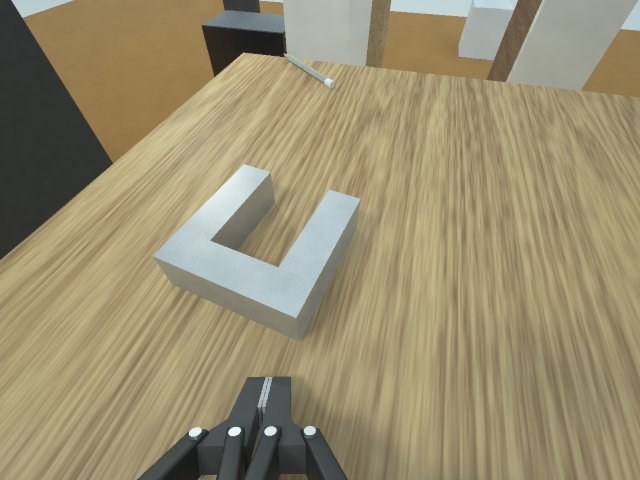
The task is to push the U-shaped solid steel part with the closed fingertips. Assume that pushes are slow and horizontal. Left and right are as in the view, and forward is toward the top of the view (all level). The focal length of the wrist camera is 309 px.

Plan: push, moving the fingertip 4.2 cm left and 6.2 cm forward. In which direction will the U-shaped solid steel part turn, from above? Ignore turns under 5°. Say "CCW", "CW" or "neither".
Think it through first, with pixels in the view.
The push goes from (269, 387) to (214, 284).
In the view, it goes mostly up.
The center of mass is at (262, 248). Projected to the push's height, it's at (264, 257).
The push's line passes left of the center of mass.
Pushing up, left of the center of mass, turns it clockwise.
Answer: CW
